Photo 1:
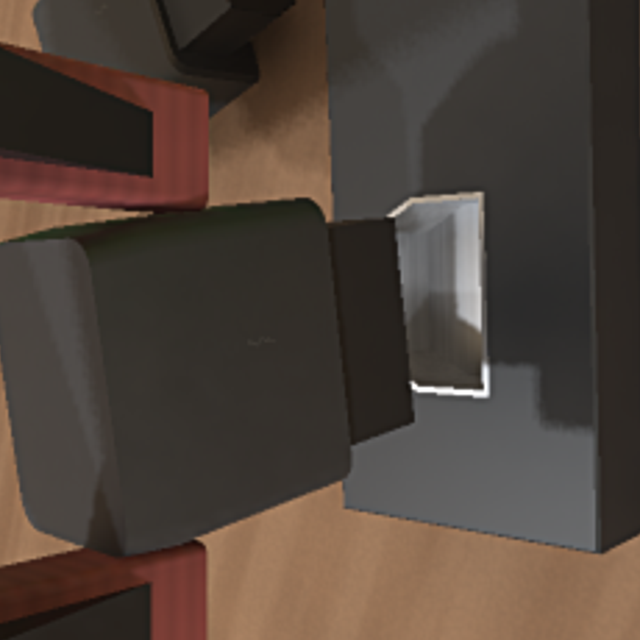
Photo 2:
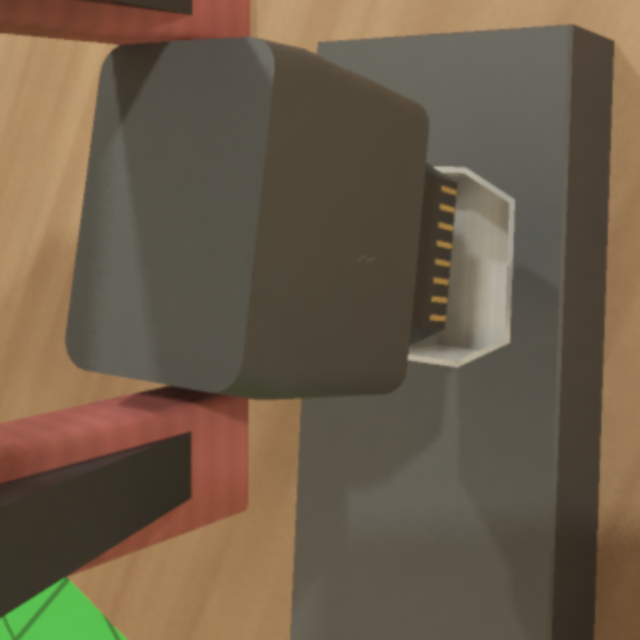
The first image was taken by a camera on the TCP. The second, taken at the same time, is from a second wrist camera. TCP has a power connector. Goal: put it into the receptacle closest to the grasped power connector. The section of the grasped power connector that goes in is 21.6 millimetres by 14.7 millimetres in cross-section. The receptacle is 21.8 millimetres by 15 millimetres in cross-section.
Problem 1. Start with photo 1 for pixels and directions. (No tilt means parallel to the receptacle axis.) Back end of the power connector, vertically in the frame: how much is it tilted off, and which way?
5°, down
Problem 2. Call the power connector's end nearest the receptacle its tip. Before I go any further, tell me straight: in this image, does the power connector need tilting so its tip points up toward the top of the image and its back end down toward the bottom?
No
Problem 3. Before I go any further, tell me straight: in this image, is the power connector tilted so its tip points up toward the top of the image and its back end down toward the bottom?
Yes
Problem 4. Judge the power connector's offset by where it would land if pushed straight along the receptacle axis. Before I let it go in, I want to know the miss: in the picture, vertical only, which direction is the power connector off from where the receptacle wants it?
Down
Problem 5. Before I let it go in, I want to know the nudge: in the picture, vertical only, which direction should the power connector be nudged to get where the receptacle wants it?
Up
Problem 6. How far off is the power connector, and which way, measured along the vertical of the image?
2 mm toward the bottom
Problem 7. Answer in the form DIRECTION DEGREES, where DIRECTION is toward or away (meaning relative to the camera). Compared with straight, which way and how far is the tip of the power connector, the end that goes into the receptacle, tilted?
toward 6
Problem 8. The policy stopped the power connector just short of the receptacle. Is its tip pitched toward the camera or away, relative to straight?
Its tip is pitched toward the camera.
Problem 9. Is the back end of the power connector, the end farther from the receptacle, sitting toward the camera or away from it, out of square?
Away from it
